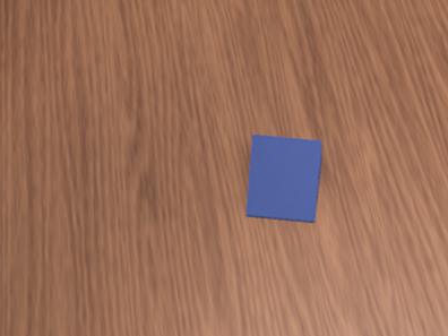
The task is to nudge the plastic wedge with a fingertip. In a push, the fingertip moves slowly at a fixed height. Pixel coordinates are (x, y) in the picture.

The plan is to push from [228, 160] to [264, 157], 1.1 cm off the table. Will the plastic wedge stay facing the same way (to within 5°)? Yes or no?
No
